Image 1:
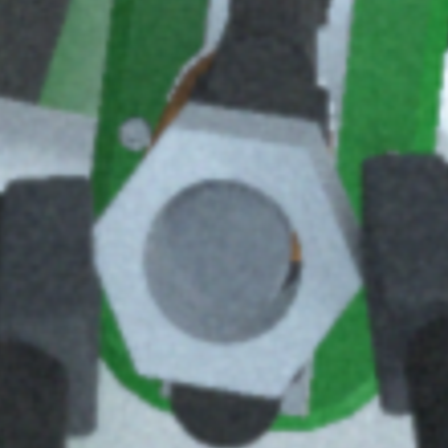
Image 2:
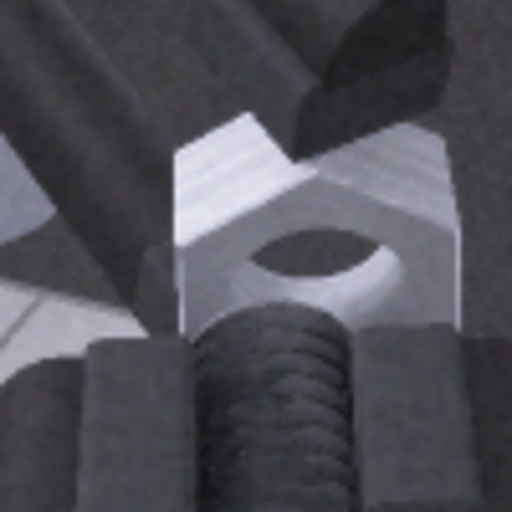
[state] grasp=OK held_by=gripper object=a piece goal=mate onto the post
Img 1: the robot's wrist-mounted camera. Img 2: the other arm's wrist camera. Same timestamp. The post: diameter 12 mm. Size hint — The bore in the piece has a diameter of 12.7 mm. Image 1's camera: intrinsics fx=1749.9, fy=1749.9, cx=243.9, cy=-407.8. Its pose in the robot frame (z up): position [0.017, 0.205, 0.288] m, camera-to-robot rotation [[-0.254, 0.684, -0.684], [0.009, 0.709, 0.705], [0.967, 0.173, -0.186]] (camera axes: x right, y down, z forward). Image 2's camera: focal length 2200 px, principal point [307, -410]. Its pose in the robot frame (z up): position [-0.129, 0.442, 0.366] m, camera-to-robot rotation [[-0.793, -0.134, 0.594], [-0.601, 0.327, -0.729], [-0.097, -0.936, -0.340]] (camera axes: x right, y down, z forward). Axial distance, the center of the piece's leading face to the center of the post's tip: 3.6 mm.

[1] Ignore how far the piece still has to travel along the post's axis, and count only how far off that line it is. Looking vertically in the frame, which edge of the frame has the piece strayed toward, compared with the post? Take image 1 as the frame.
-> The top edge
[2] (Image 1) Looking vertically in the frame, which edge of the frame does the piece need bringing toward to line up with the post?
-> The bottom edge
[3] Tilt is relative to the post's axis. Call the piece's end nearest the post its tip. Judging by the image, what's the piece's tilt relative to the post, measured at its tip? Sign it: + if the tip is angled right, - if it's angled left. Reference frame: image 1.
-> 5°
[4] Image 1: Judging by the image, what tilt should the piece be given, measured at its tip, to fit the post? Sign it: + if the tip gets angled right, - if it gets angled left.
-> -5°
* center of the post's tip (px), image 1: [222, 254]
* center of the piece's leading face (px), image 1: [238, 227]
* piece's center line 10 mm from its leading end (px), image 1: [222, 260]
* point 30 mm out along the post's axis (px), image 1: [197, 373]
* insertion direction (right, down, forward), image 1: [0.04, 0.10, 0.99]
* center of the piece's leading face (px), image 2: [319, 304]
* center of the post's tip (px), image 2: [272, 359]
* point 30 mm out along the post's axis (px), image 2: [261, 70]
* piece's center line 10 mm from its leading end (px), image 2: [311, 210]
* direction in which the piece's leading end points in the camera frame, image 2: [0.05, 0.38, -0.92]
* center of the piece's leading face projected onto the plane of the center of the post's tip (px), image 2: [322, 343]
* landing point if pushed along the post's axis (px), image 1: [240, 216]
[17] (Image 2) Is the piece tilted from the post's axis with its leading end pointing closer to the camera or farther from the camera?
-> closer
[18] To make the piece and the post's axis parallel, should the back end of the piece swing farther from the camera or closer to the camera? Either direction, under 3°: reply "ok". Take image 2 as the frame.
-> closer
